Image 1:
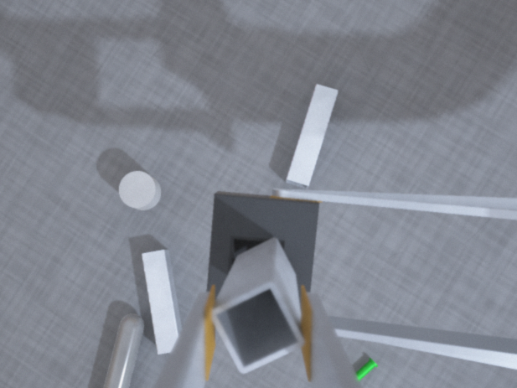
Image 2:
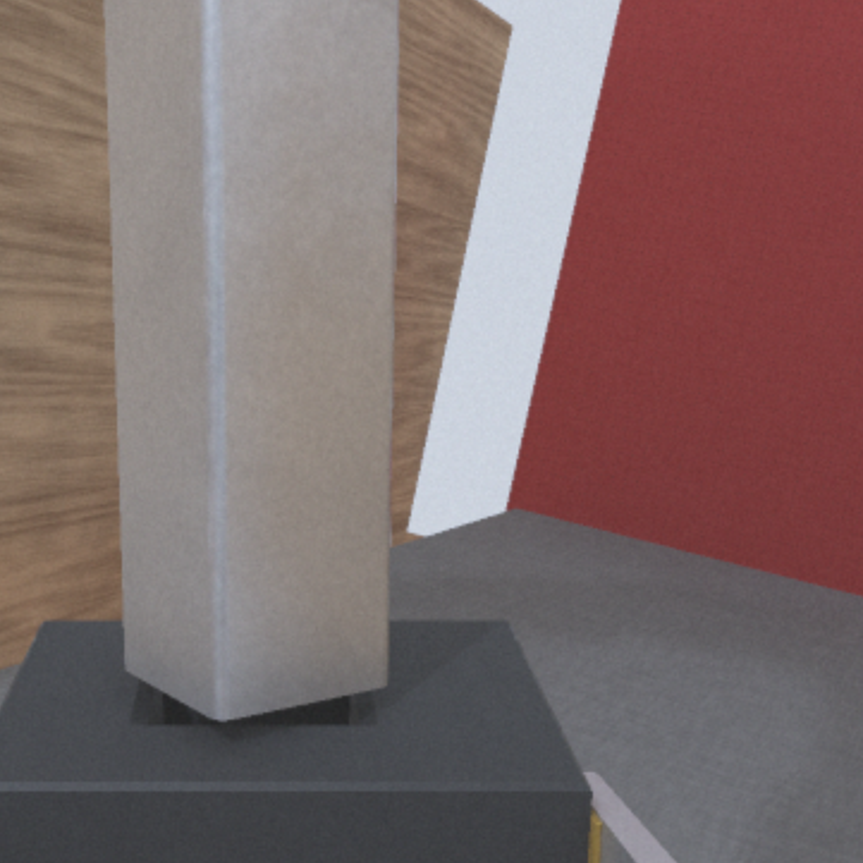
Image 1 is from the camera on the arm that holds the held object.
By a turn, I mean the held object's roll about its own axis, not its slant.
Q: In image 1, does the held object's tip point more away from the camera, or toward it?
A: away

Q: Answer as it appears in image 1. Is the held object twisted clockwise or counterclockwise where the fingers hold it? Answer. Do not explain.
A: counterclockwise
